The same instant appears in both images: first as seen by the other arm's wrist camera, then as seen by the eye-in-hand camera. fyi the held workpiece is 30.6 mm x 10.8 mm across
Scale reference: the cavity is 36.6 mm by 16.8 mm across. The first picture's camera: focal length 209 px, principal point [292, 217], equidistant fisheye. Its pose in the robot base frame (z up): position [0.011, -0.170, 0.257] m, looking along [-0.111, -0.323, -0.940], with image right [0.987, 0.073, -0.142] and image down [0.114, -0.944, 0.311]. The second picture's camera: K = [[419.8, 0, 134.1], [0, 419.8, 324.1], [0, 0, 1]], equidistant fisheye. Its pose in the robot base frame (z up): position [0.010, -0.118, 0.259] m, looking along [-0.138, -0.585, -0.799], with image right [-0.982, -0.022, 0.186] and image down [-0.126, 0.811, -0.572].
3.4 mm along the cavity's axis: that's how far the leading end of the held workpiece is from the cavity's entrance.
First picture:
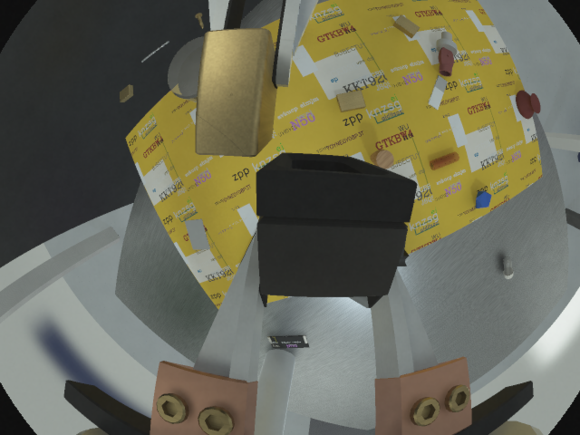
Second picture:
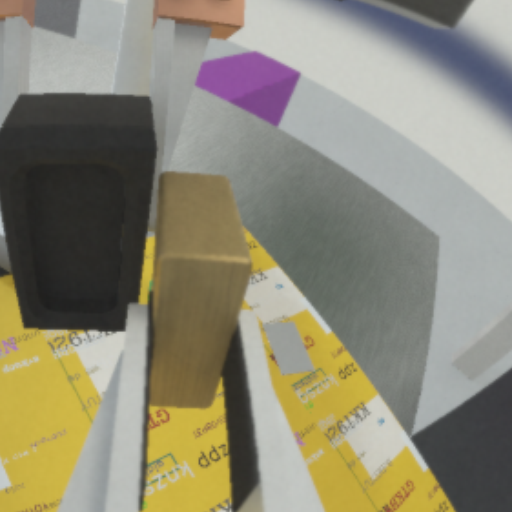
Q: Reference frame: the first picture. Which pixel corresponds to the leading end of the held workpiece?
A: [243, 144]
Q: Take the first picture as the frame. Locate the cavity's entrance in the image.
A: [324, 159]
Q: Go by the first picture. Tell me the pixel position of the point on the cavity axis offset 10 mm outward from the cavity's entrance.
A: [326, 119]
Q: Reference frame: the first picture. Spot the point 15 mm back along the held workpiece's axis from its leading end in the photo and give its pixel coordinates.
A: [248, 79]
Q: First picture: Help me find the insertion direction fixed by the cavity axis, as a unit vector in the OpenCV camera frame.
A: [-0.04, 0.93, 0.36]
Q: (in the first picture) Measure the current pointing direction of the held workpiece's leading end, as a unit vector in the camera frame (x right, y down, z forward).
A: [-0.11, 0.89, 0.44]
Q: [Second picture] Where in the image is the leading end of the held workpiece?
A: [185, 253]
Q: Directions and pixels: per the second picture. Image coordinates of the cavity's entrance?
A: [75, 257]
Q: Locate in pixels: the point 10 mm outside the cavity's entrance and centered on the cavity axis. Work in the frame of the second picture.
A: [70, 298]
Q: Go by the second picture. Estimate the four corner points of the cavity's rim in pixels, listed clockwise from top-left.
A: [18, 170], [127, 172], [117, 321], [39, 318]
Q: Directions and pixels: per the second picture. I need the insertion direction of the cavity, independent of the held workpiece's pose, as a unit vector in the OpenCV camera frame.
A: [-0.02, -0.79, 0.61]
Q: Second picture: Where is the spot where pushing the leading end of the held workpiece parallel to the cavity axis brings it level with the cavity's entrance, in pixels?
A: [183, 240]
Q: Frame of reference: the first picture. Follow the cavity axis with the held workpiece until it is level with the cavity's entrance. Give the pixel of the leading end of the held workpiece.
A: [243, 159]
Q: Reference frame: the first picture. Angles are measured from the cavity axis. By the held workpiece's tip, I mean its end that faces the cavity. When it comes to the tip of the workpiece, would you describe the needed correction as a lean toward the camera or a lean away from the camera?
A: Toward
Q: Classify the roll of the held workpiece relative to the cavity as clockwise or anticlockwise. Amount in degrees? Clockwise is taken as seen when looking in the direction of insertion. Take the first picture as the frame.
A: 2.8° anticlockwise
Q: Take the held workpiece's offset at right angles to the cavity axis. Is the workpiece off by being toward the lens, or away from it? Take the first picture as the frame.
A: Toward the lens, 4 mm.
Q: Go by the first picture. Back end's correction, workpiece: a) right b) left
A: b
